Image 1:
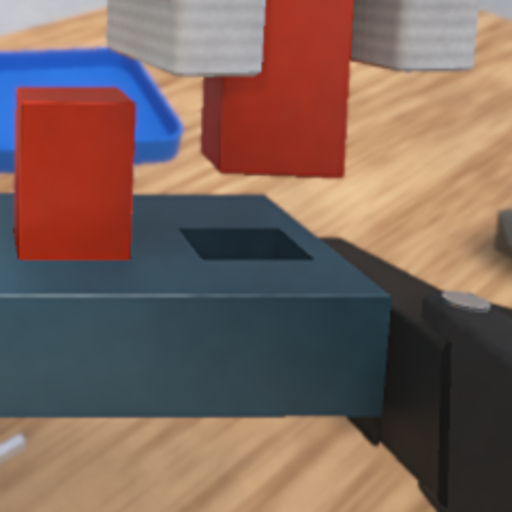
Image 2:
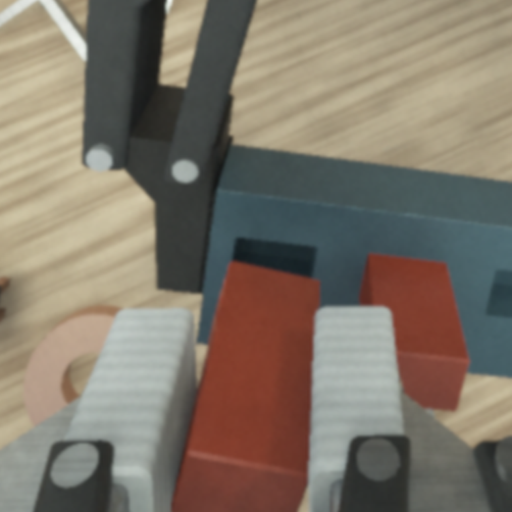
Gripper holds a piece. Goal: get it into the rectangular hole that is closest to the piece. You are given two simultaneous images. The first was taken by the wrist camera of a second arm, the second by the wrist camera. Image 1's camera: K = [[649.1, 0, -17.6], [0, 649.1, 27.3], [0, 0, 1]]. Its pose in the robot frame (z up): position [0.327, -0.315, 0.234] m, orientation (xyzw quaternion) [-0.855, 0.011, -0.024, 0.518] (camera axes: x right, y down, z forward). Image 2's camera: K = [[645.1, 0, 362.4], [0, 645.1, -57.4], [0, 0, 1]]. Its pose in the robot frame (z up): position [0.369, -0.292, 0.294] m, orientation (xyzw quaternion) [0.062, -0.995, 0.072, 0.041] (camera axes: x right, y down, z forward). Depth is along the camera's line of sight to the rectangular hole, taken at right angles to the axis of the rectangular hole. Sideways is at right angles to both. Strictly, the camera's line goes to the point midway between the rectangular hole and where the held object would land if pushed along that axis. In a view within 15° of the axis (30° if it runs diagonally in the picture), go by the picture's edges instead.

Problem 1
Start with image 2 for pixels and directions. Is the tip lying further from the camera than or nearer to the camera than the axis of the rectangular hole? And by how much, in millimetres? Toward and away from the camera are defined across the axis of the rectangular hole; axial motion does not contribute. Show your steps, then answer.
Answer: Image 2: tip at [268, 294], rectangular hole at [272, 265]
Image 1: tip at [267, 166], rectangular hole at [242, 243]
Let g be the gap along the axis, d the offset away from image 2's camera, and s the offset to the right in image 2
s ≈ -0.1 mm
In image 2 it looks 4.3 mm out along the axis: 0.64 g + 0.77 d = 4.3
In image 1 it looks 10.3 mm out along the axis: 0.92 g + 0.35 d - 0.17 s = 10.3
Solving: g = 13.2 mm, d = -5.4 mm
Final answer: 5.4 mm nearer
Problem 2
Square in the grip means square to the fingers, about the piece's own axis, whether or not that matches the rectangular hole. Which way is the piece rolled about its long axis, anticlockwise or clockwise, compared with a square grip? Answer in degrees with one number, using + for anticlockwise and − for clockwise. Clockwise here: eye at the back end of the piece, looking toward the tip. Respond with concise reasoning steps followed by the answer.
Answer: Across its tip, its midline runs from [223, 284] to [312, 303]
Square in the fingers, that would run from [221, 294] to [314, 294]
So it's rolled about 15° clockwise
Final answer: -15
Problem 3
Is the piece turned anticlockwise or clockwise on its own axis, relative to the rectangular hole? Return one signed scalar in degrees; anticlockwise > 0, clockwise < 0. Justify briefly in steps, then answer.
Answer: Across its tip, its midline runs from [223, 284] to [312, 303]
Matched to the rectangular hole, that would run from [222, 288] to [313, 299]
So it's rolled about 7° clockwise
Final answer: -7
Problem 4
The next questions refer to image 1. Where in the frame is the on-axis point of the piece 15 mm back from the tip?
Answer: [272, 54]
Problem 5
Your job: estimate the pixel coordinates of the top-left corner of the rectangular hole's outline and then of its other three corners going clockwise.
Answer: [177, 227], [278, 227], [315, 260], [202, 260]
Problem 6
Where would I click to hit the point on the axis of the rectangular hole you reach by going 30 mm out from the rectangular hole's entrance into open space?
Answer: [254, 36]
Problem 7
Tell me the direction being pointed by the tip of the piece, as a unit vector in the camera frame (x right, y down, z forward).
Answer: [-0.02, 1.00, 0.07]
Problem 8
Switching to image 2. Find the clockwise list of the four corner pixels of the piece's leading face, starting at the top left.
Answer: [230, 259], [321, 279], [304, 328], [216, 309]
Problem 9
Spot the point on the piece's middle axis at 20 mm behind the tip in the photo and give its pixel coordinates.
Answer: [251, 410]
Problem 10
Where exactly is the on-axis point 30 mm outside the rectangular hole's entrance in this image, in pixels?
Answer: [253, 415]
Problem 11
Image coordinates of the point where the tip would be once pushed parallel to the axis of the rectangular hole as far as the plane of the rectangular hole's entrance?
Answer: [275, 240]
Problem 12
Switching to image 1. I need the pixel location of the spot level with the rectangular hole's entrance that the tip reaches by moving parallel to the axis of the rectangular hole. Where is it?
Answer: [261, 261]
